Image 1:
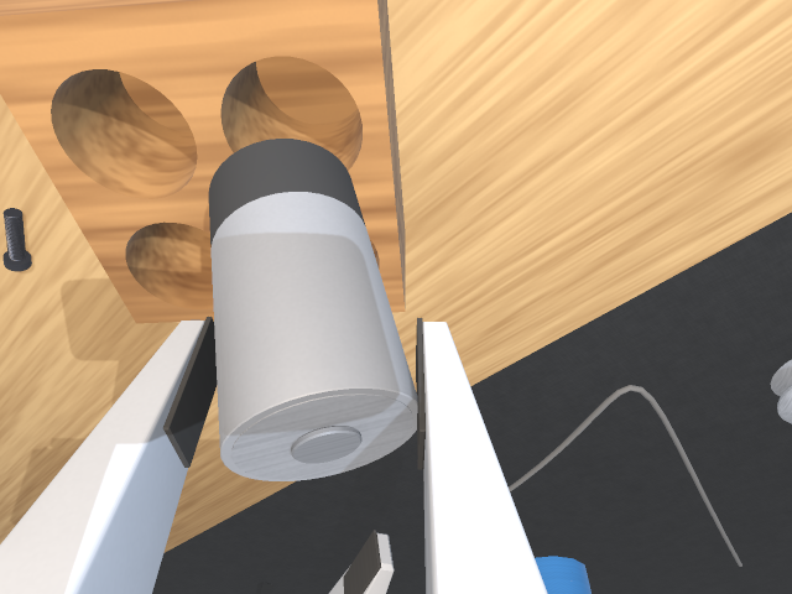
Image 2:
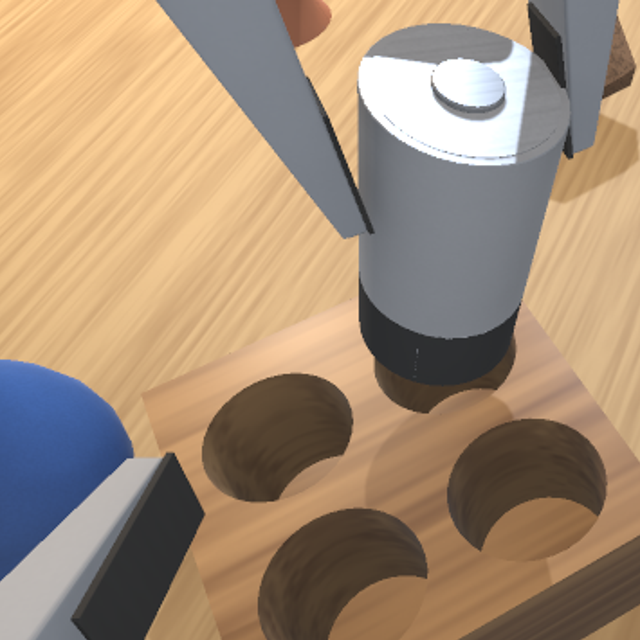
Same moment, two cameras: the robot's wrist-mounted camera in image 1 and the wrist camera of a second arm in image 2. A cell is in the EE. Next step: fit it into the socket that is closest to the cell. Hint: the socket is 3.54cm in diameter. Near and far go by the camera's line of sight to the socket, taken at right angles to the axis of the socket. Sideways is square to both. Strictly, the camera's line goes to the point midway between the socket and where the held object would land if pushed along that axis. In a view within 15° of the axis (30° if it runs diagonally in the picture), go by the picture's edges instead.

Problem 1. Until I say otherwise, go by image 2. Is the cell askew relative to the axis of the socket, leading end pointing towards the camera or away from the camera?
away

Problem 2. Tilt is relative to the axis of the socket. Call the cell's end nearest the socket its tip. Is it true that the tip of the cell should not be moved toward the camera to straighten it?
No

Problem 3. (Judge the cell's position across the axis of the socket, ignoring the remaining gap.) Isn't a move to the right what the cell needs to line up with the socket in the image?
No

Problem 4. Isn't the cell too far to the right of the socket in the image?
Yes

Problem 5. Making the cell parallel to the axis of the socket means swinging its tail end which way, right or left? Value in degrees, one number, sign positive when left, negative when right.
16

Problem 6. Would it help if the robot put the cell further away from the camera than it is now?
Yes

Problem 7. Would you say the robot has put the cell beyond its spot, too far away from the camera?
No
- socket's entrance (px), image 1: x=292, y=129
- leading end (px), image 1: x=283, y=198
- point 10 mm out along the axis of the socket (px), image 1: x=285, y=148
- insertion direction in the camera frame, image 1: [0.01, -0.68, 0.73]
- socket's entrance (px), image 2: x=445, y=354
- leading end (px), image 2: x=437, y=323
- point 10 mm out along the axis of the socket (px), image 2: x=435, y=328
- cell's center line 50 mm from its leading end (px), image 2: x=460, y=145
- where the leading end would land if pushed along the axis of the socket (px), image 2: x=455, y=376
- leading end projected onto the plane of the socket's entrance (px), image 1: x=296, y=156

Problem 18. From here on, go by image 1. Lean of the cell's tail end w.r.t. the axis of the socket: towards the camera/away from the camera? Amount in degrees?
away, 2°

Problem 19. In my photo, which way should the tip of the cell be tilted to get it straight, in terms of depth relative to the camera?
Away from the camera

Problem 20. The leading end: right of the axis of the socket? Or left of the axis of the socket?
right
